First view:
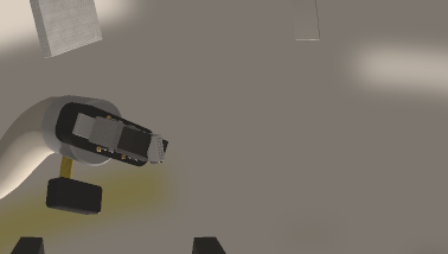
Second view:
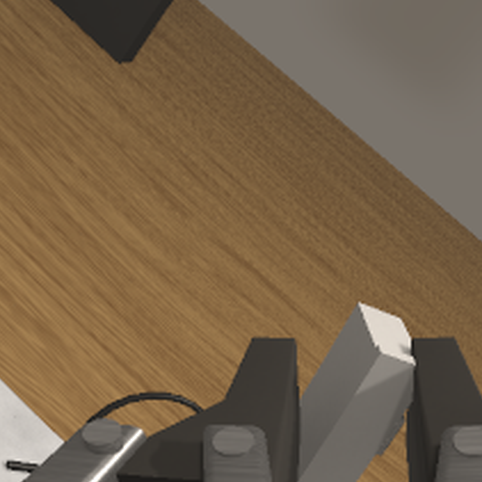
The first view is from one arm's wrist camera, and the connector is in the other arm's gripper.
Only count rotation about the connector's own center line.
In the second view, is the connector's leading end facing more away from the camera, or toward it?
away
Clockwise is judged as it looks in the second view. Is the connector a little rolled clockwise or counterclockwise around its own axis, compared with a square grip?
clockwise
